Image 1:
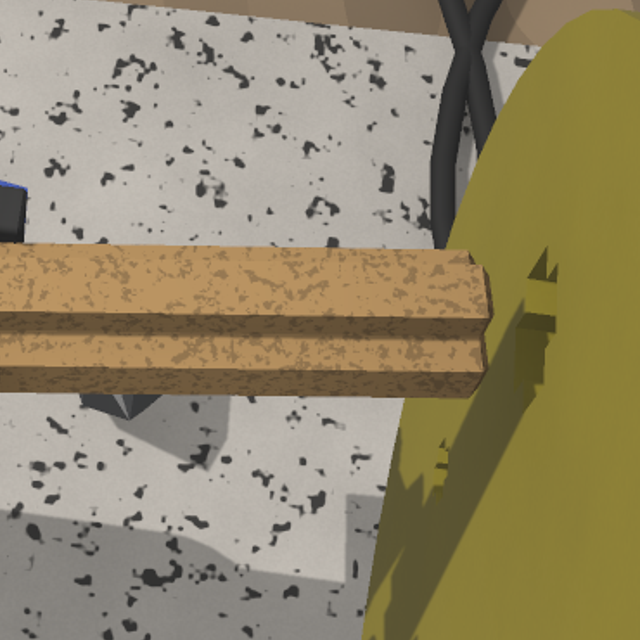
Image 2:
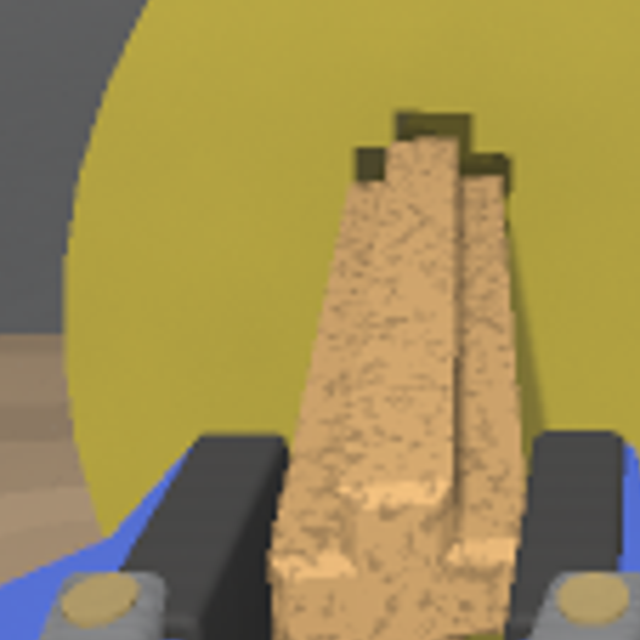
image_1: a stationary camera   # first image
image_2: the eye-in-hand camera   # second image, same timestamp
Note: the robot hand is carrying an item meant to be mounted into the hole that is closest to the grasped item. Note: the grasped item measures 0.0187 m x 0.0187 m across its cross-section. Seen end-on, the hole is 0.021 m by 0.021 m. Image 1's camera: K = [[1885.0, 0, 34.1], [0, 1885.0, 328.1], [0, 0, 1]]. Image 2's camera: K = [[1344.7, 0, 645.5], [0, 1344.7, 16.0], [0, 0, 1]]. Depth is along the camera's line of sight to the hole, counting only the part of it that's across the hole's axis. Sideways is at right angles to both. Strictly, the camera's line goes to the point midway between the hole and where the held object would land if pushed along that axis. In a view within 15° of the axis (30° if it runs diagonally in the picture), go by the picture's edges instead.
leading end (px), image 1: [476, 324]
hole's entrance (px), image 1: [535, 330]
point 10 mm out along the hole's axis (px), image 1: [462, 320]
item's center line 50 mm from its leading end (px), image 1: [111, 318]
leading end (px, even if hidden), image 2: [427, 206]
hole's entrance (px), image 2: [431, 187]
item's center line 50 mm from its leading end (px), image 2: [413, 418]
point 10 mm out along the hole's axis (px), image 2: [419, 217]
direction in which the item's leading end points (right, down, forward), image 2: [-0.13, -0.25, 0.96]
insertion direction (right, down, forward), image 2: [0.00, -0.25, 0.97]
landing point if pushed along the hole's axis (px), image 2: [437, 182]
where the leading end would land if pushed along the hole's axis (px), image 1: [536, 332]

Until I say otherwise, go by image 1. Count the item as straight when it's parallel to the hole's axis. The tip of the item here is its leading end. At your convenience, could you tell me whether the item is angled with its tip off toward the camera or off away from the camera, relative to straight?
Away

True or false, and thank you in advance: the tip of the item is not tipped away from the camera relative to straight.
False

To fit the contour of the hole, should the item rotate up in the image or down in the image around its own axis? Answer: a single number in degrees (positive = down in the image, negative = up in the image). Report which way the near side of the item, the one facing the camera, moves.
3

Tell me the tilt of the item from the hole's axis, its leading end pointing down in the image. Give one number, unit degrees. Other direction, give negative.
-7
